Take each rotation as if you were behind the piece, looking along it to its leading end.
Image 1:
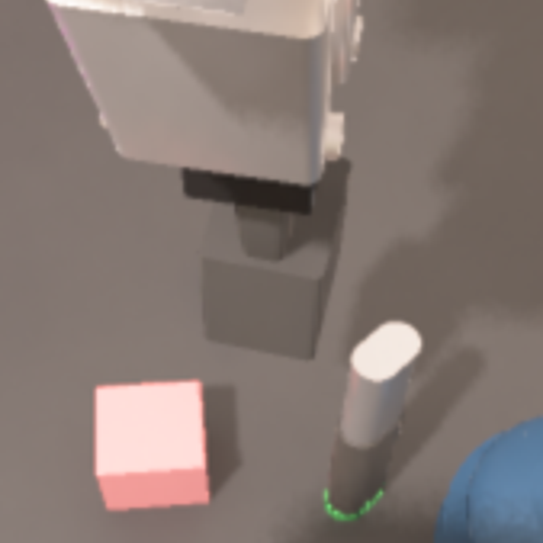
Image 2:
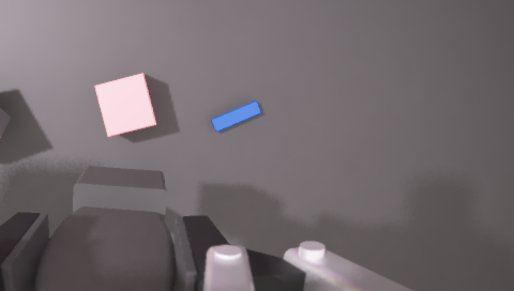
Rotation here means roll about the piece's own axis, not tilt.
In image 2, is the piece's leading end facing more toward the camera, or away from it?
Away
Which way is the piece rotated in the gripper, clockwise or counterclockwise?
Clockwise
